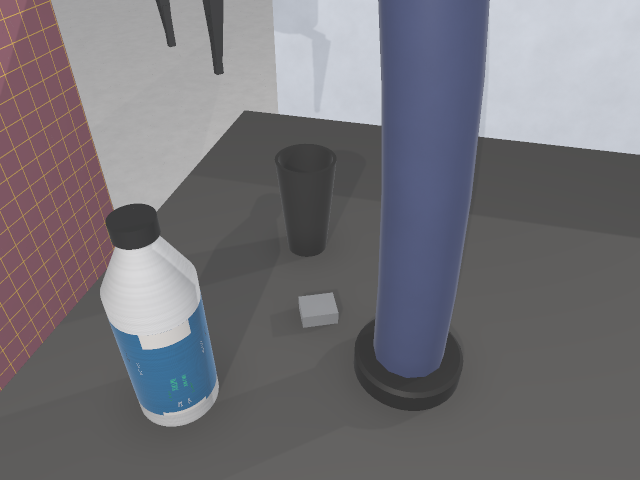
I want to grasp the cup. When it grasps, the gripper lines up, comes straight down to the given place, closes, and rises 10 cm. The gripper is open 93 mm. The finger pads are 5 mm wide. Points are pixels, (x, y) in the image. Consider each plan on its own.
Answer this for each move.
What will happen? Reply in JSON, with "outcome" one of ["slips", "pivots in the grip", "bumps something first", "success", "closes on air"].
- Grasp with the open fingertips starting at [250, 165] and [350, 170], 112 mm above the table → {"outcome": "closes on air"}
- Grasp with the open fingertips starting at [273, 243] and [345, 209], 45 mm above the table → {"outcome": "slips"}
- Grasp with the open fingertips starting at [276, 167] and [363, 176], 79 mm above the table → {"outcome": "slips"}
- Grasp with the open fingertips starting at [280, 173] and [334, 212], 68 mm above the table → {"outcome": "success"}
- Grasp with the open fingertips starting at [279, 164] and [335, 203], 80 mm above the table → {"outcome": "success"}
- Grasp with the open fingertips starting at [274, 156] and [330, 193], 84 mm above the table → {"outcome": "success"}
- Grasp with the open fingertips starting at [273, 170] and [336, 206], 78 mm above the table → {"outcome": "success"}
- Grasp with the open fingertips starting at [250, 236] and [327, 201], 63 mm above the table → {"outcome": "bumps something first"}
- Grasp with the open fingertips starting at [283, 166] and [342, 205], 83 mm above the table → {"outcome": "success"}
